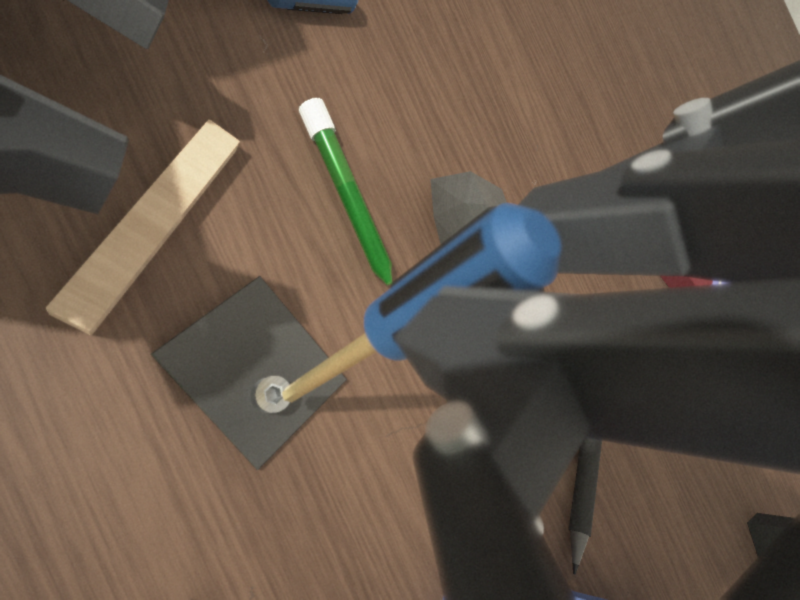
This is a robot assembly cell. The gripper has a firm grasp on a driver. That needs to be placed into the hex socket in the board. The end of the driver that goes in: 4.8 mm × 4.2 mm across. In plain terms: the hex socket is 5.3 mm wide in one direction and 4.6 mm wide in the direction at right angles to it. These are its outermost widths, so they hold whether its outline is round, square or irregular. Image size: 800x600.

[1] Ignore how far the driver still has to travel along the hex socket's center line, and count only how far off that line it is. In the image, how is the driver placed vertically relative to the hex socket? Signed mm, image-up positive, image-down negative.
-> -1.1 mm
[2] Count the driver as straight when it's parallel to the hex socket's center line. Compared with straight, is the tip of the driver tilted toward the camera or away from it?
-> The tip is tilted 5° toward the camera.
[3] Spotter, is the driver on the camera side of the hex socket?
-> No
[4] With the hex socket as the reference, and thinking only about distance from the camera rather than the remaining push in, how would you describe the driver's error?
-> Further from the camera than the target
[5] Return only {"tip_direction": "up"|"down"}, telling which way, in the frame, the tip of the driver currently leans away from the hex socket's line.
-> {"tip_direction": "down"}
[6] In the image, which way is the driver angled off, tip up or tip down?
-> Tip down
